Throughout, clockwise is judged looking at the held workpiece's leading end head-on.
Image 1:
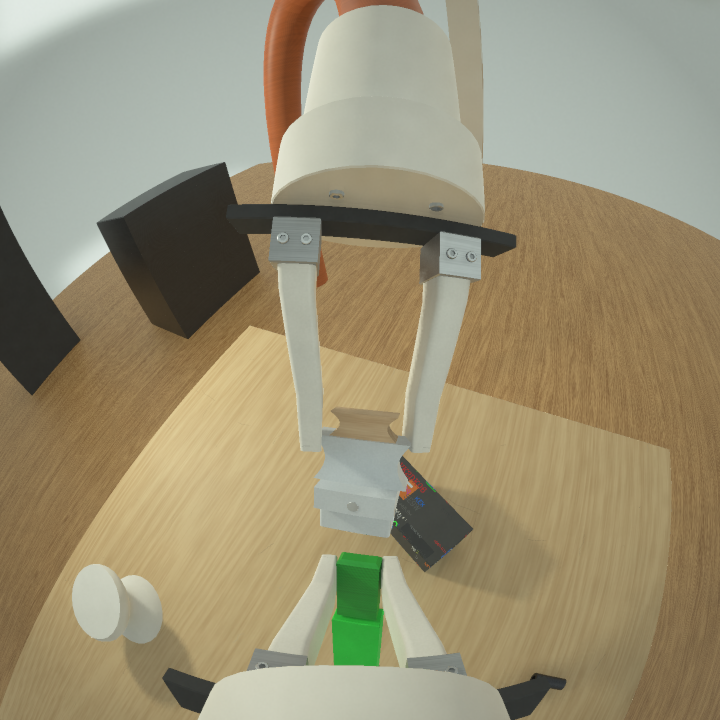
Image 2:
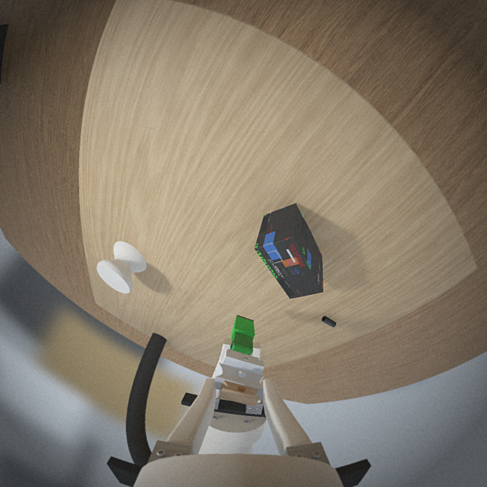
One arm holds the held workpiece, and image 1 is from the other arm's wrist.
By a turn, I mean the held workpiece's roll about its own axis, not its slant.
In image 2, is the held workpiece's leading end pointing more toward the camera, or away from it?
Away
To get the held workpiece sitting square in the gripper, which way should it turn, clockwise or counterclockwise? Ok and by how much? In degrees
19° clockwise
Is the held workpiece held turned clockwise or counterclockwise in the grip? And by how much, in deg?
19° counterclockwise
